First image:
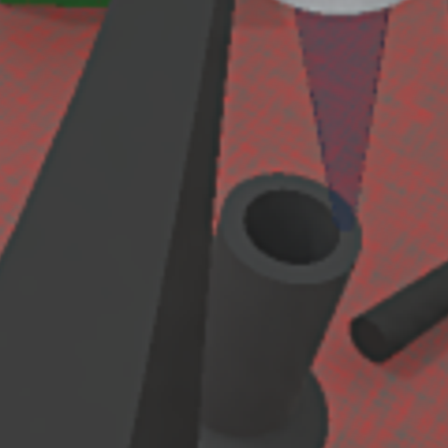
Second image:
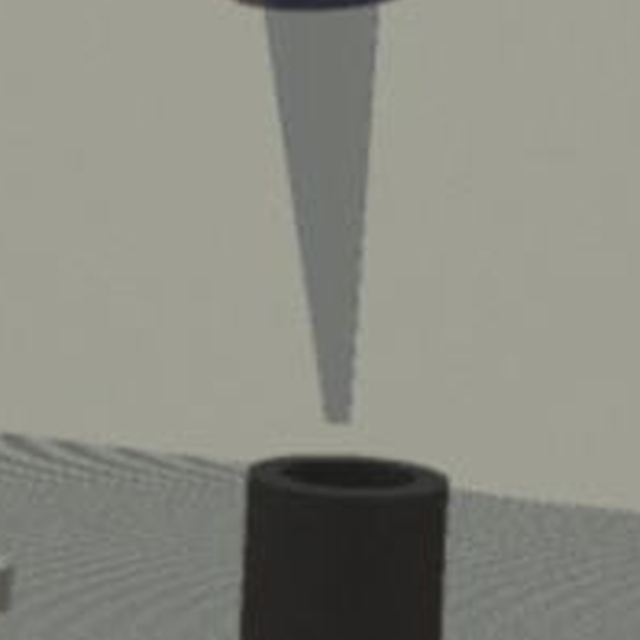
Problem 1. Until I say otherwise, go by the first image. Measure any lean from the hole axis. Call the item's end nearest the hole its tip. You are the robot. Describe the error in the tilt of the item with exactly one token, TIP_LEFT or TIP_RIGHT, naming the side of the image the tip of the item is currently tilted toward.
TIP_RIGHT

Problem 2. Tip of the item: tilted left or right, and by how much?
Right by 14°

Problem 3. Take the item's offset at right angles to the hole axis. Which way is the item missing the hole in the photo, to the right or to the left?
It's missing it to the right.

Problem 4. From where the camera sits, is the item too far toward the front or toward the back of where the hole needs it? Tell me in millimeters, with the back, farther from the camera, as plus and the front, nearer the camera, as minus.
-2.1 mm
